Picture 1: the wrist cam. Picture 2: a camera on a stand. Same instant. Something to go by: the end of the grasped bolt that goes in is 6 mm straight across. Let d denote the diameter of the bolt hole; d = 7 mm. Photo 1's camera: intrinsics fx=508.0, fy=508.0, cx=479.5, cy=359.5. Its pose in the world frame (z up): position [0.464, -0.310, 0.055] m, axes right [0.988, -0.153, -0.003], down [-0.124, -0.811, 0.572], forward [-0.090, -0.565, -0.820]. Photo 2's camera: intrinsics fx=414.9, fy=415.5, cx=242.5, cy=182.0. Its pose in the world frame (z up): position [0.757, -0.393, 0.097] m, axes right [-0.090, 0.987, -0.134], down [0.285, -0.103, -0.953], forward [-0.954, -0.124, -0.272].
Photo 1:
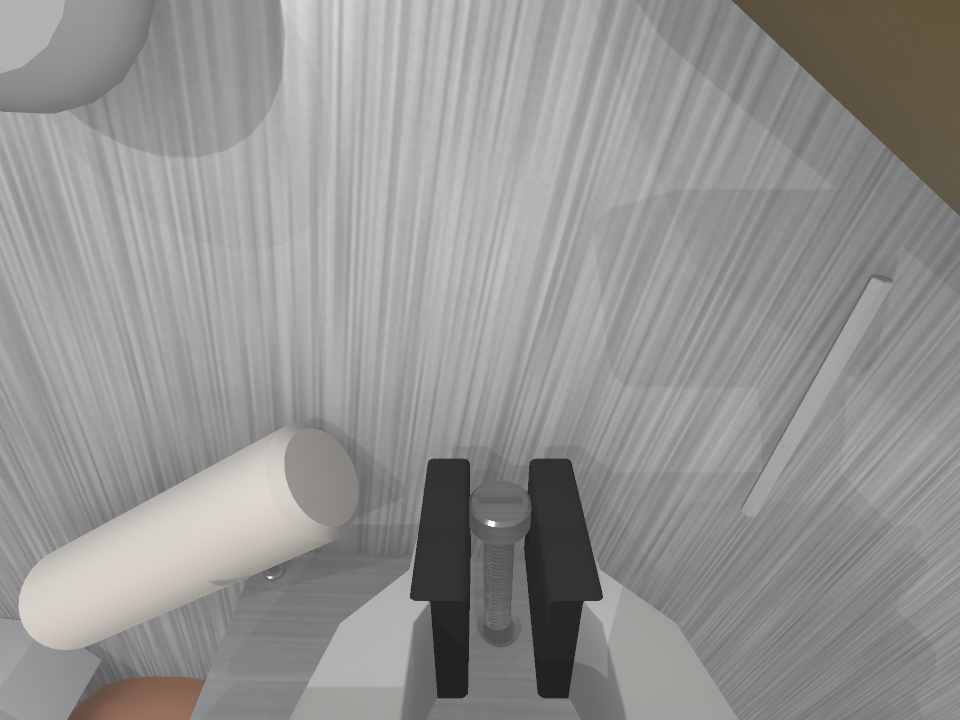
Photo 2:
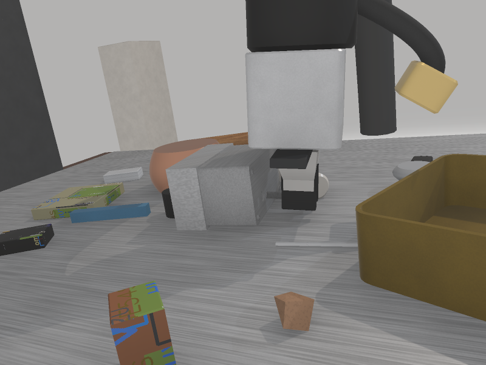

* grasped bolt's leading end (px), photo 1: (497, 617)
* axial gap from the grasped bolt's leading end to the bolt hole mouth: 2.8 mm
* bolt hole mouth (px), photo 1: (499, 624)
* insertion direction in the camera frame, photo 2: [-0.95, 0.04, 0.32]
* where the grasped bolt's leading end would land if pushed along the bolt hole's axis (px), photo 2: (263, 195)
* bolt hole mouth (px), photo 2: (262, 195)
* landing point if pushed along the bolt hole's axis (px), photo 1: (496, 624)
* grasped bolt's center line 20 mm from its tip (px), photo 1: (498, 552)
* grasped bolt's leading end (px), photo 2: (266, 195)
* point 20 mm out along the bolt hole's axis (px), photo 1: (507, 570)
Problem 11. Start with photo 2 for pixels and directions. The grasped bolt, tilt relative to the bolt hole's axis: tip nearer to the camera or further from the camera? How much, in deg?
nearer, 5°
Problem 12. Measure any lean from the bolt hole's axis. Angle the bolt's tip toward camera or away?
away
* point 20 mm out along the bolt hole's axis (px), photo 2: (288, 194)
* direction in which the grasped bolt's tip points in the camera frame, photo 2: [-0.97, -0.04, 0.24]
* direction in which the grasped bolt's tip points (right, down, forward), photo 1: [0.00, 0.87, 0.49]
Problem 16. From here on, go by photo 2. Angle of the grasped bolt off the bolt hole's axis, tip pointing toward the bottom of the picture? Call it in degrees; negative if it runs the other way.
-4
